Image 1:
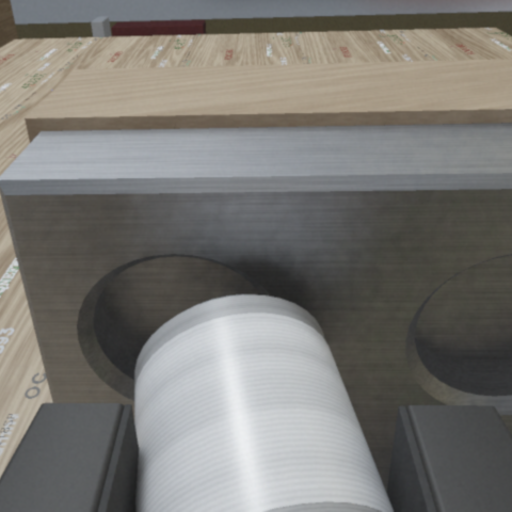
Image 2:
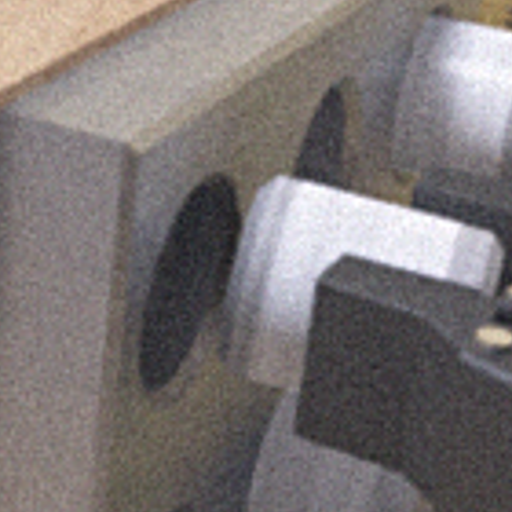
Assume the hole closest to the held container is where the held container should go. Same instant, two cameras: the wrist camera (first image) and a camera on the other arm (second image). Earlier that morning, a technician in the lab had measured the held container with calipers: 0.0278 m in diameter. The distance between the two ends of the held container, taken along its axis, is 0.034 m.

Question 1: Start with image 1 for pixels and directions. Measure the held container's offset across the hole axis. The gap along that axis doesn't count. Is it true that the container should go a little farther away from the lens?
Yes

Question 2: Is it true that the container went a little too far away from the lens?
No

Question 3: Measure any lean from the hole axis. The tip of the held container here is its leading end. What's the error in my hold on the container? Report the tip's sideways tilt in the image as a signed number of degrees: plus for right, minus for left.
-12°

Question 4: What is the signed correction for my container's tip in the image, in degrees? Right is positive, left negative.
12°

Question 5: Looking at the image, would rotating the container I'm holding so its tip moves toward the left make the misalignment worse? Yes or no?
Yes

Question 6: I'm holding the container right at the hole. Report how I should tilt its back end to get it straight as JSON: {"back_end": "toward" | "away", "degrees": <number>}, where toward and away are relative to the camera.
{"back_end": "toward", "degrees": 4}

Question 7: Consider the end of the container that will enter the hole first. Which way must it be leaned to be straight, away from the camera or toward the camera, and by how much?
Away from the camera, 4°

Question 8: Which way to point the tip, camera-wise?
Away from the camera.

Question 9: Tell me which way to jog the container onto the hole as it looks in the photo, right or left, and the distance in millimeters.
Left, 7 millimeters

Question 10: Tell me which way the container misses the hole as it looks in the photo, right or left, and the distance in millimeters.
Right, 7 millimeters

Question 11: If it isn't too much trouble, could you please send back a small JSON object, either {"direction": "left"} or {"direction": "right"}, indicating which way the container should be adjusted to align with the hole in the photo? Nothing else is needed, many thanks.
{"direction": "left"}
